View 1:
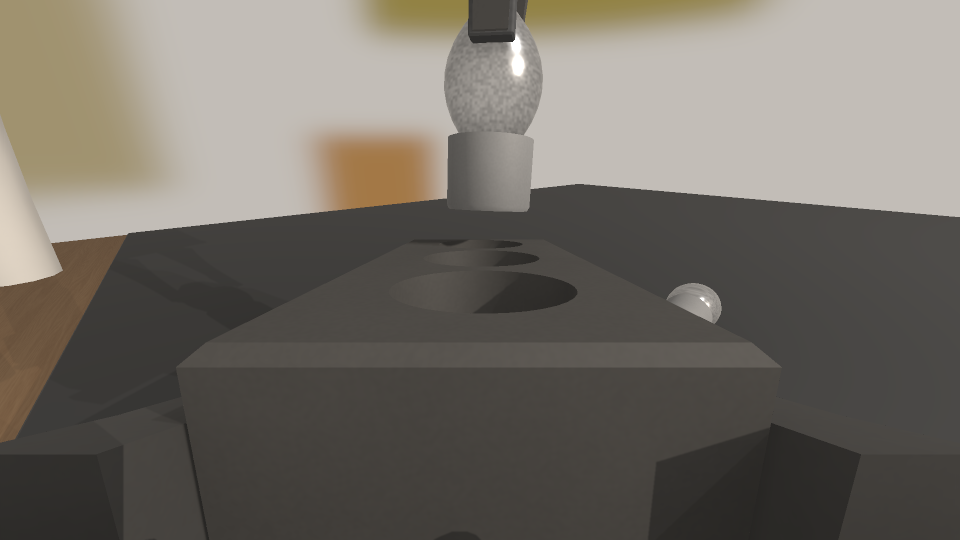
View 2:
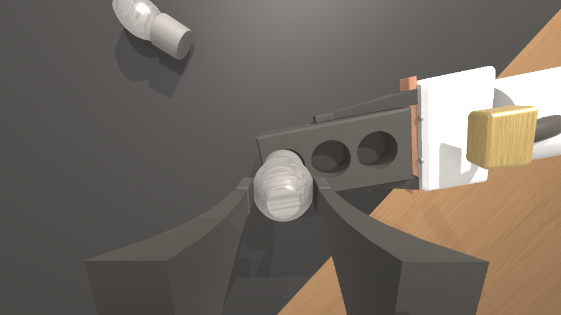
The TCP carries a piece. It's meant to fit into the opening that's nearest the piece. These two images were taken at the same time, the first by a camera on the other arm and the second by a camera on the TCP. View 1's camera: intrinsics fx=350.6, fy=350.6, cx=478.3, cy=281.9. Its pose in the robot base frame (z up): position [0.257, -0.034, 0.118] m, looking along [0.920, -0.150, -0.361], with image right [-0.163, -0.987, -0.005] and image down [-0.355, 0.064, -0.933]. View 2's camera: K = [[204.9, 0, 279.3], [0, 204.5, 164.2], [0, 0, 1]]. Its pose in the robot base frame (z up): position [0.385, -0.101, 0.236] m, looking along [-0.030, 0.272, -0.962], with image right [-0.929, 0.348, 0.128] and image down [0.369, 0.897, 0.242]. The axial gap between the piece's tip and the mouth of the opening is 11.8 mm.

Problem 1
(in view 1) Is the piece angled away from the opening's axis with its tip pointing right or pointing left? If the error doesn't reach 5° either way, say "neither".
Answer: neither
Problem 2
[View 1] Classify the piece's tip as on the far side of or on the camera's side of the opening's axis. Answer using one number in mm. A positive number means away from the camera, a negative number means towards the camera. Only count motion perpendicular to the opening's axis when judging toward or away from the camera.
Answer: 1.8
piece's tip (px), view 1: (487, 209)
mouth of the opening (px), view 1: (480, 243)
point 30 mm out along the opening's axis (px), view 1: (480, 154)
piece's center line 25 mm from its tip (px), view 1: (491, 134)
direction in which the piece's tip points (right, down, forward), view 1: [-0.04, 0.97, 0.23]
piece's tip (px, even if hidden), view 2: (283, 169)
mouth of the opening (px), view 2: (286, 167)
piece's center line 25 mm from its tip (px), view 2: (283, 179)
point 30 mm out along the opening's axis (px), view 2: (286, 180)
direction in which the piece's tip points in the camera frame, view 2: [0.01, -0.23, 0.97]
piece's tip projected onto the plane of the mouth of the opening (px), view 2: (283, 164)
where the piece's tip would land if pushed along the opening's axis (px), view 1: (487, 243)
